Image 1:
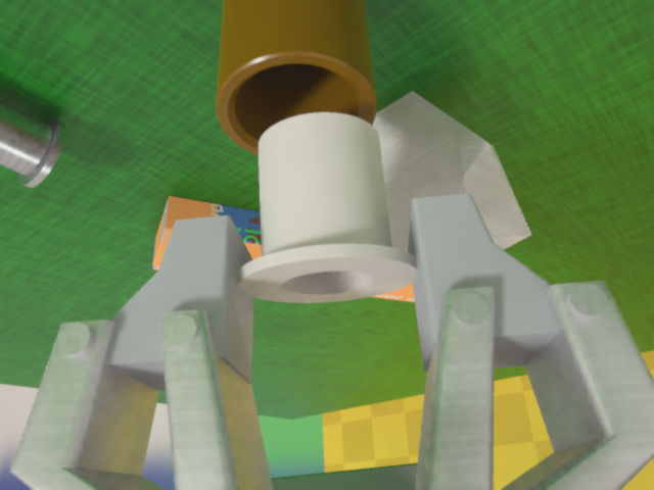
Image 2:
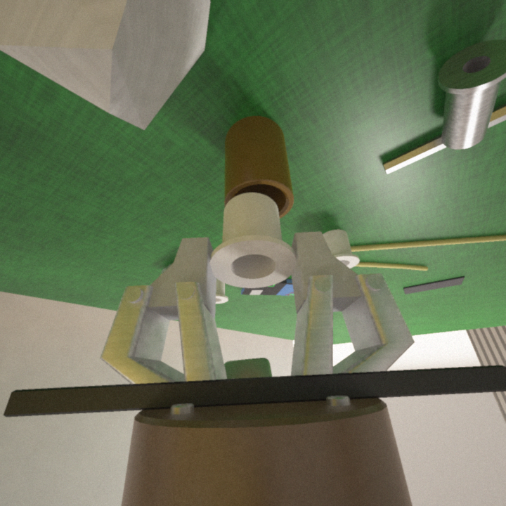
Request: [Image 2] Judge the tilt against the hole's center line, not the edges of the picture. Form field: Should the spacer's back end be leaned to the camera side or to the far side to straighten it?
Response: The back end should be leaned 9.0° to the far side.
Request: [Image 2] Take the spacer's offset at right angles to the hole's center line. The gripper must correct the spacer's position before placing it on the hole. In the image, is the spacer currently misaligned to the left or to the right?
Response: To the left
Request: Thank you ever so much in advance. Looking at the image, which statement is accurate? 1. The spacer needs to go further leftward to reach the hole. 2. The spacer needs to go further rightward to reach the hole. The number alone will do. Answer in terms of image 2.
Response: 2
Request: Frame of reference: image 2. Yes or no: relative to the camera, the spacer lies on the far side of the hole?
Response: No
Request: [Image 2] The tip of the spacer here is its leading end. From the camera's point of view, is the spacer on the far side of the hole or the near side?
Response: The near side
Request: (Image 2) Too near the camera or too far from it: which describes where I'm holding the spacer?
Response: Too near the camera.
